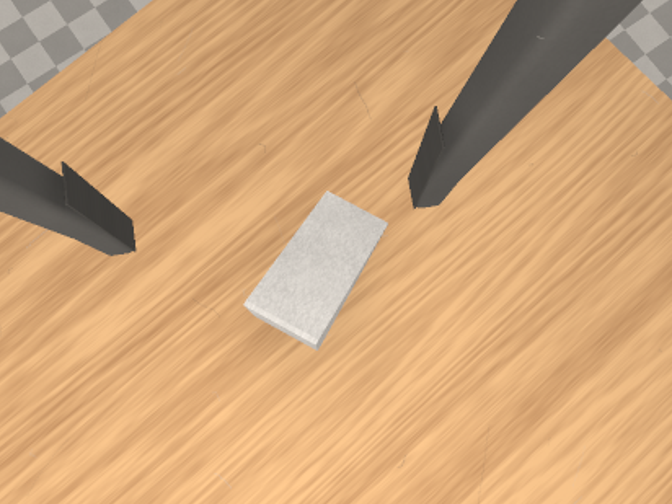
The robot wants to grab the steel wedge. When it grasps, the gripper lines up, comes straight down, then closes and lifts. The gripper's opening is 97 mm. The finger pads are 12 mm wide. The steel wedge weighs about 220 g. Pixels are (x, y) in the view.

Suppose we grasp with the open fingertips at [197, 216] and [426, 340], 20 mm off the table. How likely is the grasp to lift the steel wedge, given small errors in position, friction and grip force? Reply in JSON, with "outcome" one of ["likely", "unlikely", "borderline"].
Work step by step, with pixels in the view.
Way in: clear.
The fingers overlap it by 2 mm from their tips.
Width at the pads: 28 mm
Once gripped, the pads press on it head-on.
Weight: about 220 g
Center of mass: [311, 282], 4 mm horizontally from the middle of where it's gripped
The pads can hold that.
Answer: {"outcome": "likely"}
